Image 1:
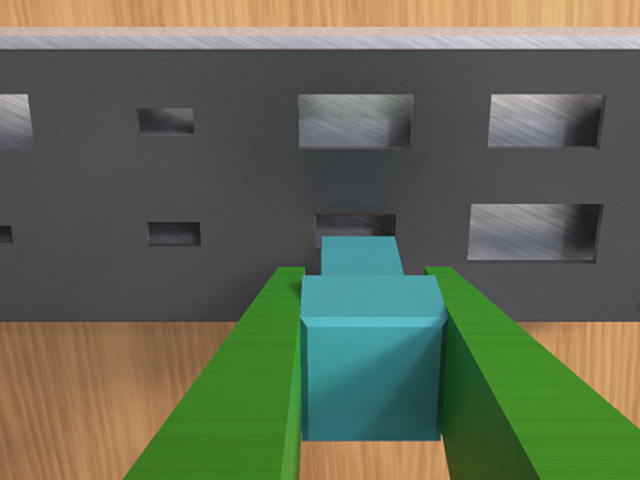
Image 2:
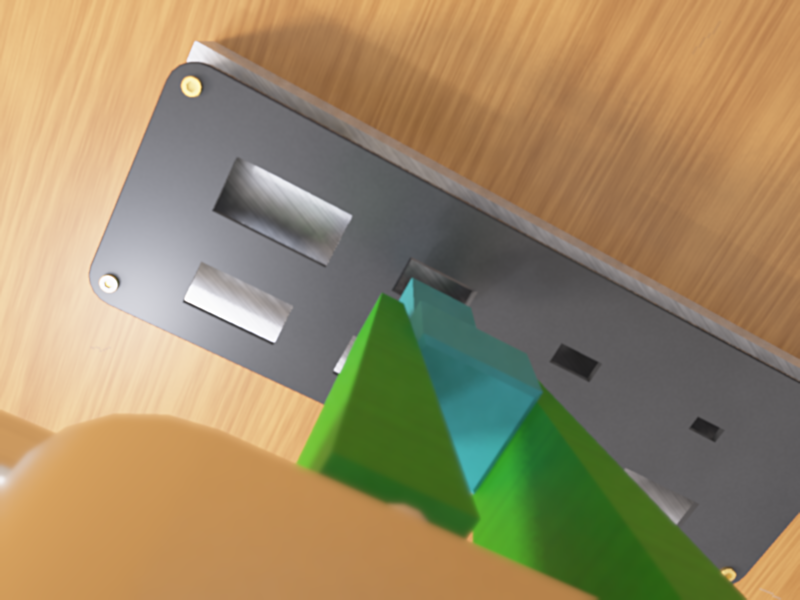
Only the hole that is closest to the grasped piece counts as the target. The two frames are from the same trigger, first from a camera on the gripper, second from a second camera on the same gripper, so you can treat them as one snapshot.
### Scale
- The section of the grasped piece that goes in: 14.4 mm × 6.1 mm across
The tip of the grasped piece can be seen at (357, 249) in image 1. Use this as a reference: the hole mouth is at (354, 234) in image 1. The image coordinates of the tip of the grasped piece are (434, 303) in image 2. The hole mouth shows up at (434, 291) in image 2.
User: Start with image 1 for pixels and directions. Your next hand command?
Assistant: It's lined up and straight, so guide it straight in.

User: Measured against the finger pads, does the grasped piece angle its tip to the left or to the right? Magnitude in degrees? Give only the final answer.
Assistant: 0.2 degrees left
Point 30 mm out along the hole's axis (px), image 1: (360, 295)
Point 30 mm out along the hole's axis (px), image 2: (442, 343)
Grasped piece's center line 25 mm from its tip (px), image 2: (441, 350)
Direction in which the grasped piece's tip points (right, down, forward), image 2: [0.00, -0.34, 0.94]
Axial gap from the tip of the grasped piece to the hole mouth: 8.5 mm
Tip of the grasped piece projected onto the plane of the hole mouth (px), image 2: (432, 290)
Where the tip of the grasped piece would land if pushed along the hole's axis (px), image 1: (356, 234)
